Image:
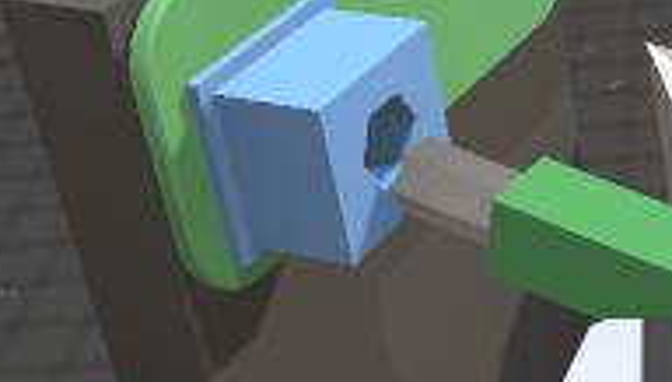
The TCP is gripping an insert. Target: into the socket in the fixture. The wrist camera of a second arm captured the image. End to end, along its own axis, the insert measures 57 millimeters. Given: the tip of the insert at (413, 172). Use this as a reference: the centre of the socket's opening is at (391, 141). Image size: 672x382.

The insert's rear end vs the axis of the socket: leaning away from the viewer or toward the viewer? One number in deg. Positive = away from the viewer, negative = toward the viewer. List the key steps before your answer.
If it were straight, the insert would be seen about 57° from end-on
It's seen about 65° from end-on
Its rear end leans 65 - 57 = 8° away from the viewer, so its tip points toward the viewer
=> +8
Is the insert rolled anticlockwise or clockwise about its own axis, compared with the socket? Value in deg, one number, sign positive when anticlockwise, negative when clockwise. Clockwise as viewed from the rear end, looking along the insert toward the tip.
-6
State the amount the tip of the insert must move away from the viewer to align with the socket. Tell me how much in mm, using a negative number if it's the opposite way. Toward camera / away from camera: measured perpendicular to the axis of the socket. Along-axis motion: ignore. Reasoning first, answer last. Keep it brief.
Tip at (413, 172), socket at (391, 141)
Gap along the axis ≈ 1.0 mm
Pushed straight in, it lands at (405, 171)
Its miss has a component of 19.6 px away from the viewer
Scale that way ≈ 4.79 px/mm
Offset = 19.6 / 4.79 = 4.1 mm
=> -4.1
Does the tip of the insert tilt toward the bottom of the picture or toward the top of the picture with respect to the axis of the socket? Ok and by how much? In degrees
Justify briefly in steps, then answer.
Tip at (413, 172)
30 mm back along its center line: (640, 264)
If it were straight, that would be at (641, 212)
The difference has a component of 51.7 px toward the bottom of the picture
At about 9.09 px/mm, that's 51.7 / 9.09 = 5.7 mm
Its rear end leans asin(5.7 / 30) = 11° that way, so its tip points toward the top of the picture
=> 11 degrees up
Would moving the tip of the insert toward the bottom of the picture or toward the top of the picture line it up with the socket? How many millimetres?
3.1 mm up
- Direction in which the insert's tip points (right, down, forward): [-0.89, -0.32, 0.32]
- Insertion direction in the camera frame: [-0.90, -0.12, 0.43]
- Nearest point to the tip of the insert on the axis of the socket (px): (398, 142)
